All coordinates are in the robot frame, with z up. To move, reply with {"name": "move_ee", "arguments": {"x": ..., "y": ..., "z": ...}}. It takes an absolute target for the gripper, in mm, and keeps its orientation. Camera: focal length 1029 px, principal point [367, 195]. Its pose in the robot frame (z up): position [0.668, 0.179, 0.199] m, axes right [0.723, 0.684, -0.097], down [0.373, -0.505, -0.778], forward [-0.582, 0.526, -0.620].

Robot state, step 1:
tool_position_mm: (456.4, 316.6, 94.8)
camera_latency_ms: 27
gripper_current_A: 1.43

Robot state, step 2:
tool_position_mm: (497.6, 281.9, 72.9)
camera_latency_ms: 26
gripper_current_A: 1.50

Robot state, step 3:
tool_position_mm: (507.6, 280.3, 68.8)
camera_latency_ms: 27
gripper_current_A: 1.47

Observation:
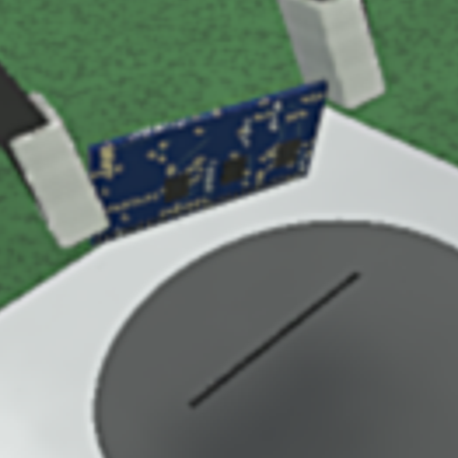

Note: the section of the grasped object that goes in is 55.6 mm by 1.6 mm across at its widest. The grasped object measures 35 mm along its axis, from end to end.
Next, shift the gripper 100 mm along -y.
{"name": "move_ee", "arguments": {"x": 507.6, "y": 180.3, "z": 68.8}}
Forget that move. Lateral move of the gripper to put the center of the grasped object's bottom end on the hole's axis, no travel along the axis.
{"name": "move_ee", "arguments": {"x": 527.6, "y": 280.4, "z": 68.8}}
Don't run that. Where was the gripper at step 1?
(456.4, 316.6, 94.8)
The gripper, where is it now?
(507.6, 280.3, 68.8)
